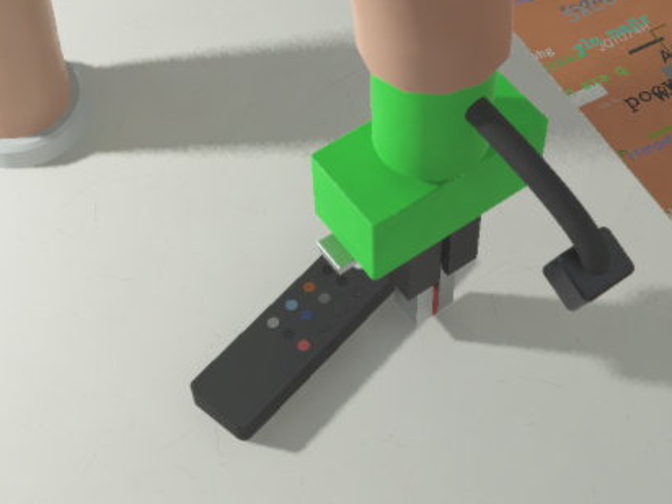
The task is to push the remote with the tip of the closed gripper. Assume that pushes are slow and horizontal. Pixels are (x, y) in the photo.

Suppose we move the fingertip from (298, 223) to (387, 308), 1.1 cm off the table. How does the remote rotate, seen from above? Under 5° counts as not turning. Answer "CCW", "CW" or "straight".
CW
